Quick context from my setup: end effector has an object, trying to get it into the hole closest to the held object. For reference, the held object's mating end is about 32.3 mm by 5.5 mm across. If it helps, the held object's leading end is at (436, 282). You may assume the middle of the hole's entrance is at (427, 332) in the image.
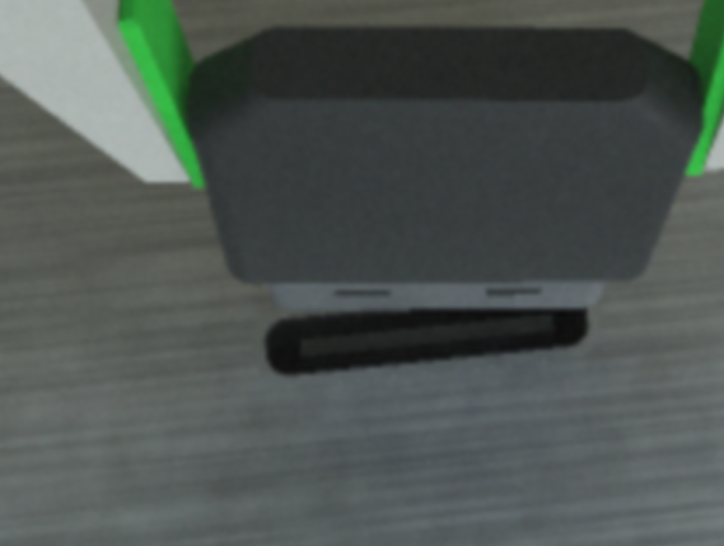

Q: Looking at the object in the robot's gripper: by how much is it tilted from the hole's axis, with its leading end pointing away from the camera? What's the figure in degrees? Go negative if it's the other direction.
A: -2
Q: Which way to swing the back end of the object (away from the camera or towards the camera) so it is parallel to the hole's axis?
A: towards
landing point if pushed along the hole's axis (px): (435, 307)
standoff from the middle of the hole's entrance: 0.8 cm
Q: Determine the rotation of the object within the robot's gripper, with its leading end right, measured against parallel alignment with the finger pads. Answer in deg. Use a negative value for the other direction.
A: -3
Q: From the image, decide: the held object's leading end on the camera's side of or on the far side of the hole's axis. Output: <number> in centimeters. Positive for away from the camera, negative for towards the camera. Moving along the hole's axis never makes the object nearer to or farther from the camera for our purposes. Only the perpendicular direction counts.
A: 0.3
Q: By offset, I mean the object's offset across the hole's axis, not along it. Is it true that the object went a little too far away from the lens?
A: Yes
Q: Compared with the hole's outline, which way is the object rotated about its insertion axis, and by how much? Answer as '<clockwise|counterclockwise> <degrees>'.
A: clockwise 5
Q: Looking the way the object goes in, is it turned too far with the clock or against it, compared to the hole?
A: With it
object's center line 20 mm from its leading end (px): (441, 202)
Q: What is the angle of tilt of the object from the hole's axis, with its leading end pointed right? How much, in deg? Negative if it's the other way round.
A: -1
